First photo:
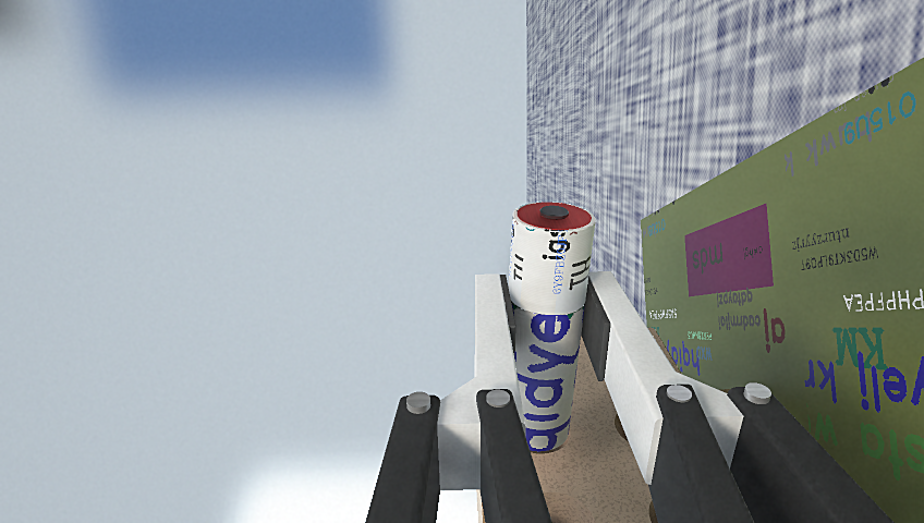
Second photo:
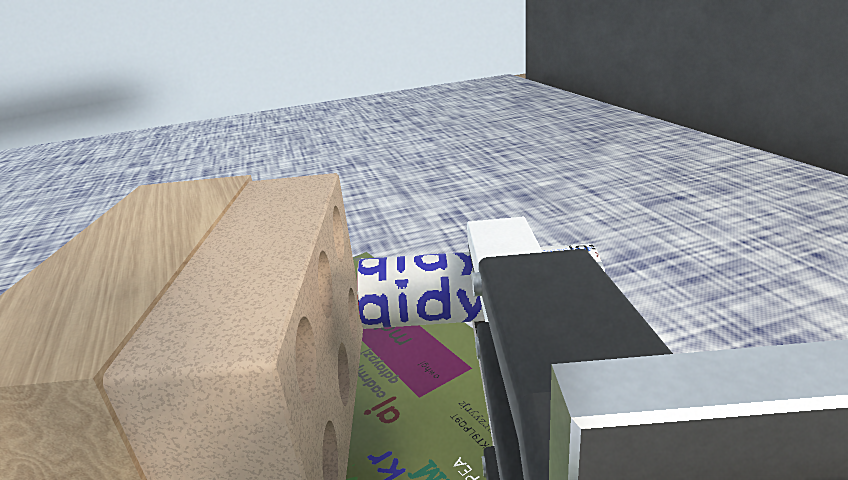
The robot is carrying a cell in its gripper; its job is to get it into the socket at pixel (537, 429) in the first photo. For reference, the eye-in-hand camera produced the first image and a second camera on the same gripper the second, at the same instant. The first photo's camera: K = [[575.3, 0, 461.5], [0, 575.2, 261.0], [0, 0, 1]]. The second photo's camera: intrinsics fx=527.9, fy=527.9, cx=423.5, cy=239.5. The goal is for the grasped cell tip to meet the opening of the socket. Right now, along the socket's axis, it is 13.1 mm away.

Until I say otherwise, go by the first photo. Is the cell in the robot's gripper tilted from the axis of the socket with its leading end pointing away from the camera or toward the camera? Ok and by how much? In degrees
0 degrees
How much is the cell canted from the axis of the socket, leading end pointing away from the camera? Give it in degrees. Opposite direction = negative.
0
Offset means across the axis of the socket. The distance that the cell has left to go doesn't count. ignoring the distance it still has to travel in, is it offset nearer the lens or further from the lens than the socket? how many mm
nearer the lens, 13.7 mm
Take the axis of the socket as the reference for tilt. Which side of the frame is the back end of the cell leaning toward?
Right
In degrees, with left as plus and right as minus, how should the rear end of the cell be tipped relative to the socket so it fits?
+2°
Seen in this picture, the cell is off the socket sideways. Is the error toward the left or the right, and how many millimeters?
Toward the left, 1.0 mm
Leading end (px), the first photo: (534, 427)
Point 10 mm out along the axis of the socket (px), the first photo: (538, 406)
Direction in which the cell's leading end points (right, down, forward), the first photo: [-0.02, 0.90, 0.44]
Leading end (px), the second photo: (361, 293)
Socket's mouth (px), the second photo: (325, 284)
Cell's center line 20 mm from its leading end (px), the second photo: (427, 289)
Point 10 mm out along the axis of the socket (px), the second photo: (356, 281)
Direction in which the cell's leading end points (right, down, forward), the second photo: [-1.00, 0.07, -0.01]
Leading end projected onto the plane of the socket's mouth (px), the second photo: (317, 297)
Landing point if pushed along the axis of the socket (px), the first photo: (532, 459)
